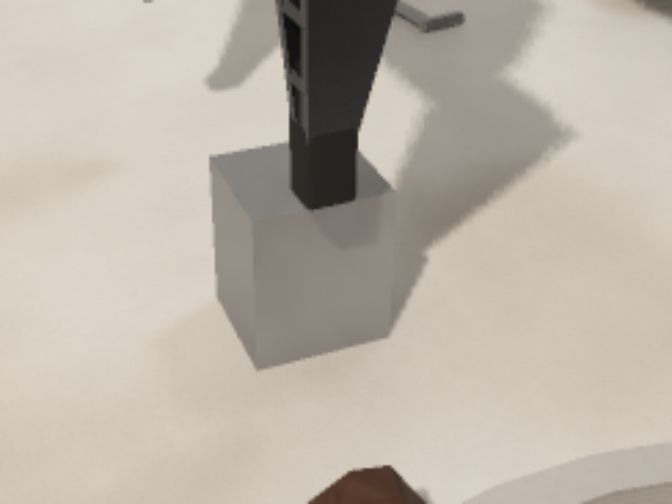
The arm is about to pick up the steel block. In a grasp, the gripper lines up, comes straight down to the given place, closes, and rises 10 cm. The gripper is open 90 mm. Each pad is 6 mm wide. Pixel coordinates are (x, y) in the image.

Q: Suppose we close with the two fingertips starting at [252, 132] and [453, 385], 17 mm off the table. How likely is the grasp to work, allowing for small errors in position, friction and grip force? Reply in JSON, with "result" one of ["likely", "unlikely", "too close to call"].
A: {"result": "likely"}
